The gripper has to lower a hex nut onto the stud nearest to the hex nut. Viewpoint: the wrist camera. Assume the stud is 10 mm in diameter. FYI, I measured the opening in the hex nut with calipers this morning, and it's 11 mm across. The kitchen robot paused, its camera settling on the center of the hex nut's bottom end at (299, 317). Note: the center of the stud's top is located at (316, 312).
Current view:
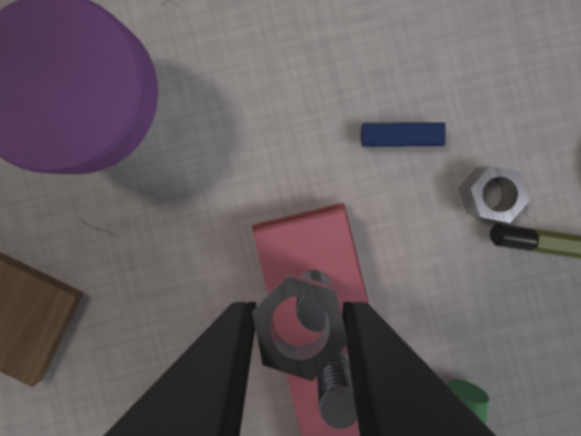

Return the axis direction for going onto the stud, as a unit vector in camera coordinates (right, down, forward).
[0.01, 0.01, 1.00]
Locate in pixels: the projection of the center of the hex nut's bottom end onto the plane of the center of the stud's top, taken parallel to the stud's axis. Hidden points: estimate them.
(300, 302)
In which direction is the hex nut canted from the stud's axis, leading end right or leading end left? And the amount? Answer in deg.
Left, 1.1°
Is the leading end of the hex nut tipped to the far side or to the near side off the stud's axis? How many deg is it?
Far side, 11.1°
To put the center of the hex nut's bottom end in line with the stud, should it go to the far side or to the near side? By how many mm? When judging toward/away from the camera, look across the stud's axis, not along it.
Far side, 2.3 mm
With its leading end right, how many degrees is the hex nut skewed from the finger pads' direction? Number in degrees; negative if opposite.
0.0
